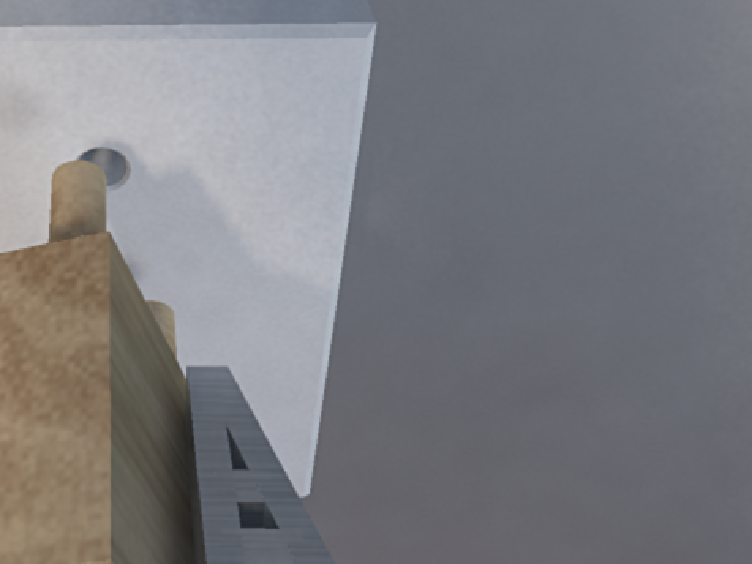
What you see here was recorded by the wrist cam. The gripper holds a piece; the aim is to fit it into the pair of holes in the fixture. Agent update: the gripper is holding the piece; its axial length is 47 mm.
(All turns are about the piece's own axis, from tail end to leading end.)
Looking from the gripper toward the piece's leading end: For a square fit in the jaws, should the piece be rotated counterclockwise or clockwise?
Clockwise
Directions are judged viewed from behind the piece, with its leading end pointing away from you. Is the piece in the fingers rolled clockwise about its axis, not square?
No
